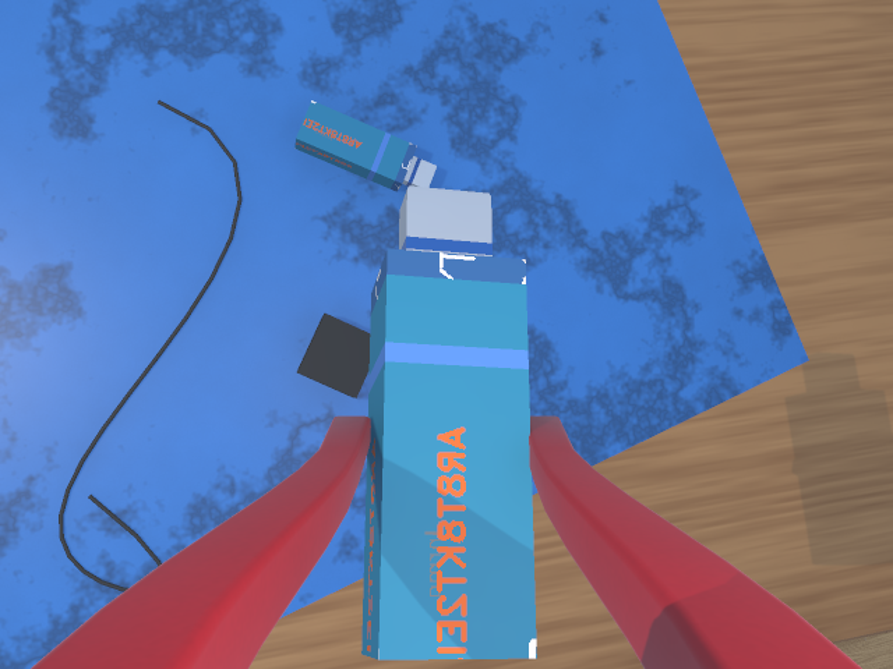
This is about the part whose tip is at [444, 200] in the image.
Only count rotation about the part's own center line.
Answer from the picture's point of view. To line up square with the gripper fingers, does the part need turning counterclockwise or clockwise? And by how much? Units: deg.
counterclockwise, 11.4°

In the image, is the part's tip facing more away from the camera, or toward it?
away

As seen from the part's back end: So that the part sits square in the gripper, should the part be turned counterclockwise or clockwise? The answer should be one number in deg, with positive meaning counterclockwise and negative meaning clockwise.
11.4
